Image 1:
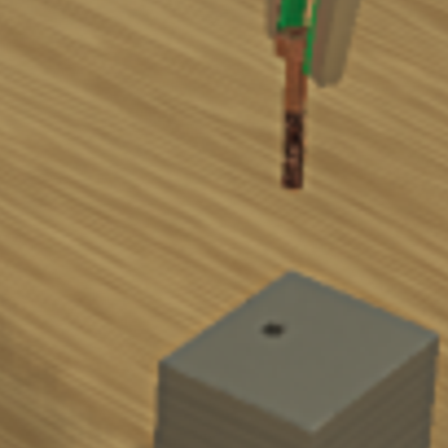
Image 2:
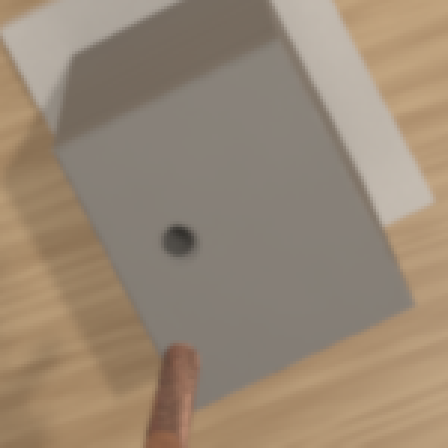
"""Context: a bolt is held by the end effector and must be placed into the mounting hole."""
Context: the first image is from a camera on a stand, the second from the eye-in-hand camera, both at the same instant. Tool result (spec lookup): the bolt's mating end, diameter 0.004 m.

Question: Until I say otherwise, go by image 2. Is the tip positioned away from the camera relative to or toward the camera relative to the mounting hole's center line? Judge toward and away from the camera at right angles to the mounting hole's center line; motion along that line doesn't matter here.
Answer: Toward
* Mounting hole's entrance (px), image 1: (272, 326)
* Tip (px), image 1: (292, 186)
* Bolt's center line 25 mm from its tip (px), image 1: (296, 53)
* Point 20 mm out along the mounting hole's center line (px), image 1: (278, 231)
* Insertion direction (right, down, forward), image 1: [-0.06, 0.89, 0.46]
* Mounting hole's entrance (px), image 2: (178, 244)
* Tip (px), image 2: (182, 360)
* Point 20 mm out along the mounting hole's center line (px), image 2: (182, 334)
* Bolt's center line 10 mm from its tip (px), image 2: (170, 419)
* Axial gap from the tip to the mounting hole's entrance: 28.6 mm
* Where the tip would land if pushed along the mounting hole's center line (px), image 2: (175, 226)
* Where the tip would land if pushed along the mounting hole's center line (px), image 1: (283, 323)
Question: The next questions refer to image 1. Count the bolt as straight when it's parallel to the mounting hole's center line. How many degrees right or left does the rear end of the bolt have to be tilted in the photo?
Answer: 2° right.
